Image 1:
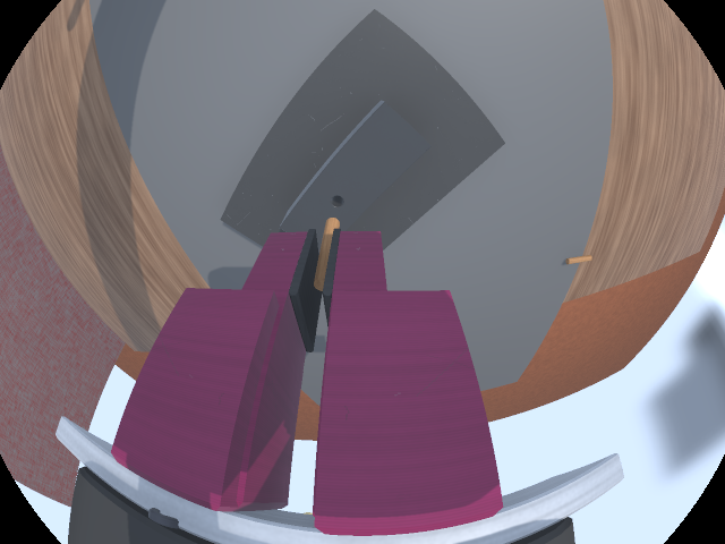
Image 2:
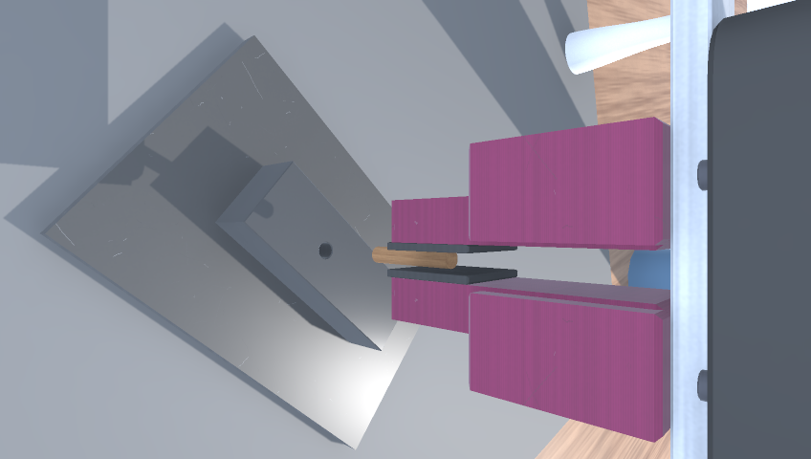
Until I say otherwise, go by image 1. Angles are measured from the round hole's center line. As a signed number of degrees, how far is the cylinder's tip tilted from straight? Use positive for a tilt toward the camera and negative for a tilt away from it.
+3°
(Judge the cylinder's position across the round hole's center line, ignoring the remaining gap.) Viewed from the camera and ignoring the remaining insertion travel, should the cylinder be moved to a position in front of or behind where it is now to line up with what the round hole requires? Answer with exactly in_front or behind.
behind
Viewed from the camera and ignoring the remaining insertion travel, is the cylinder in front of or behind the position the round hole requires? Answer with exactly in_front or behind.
in_front
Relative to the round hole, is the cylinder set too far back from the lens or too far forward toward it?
Too far forward toward the lens, 2 mm.
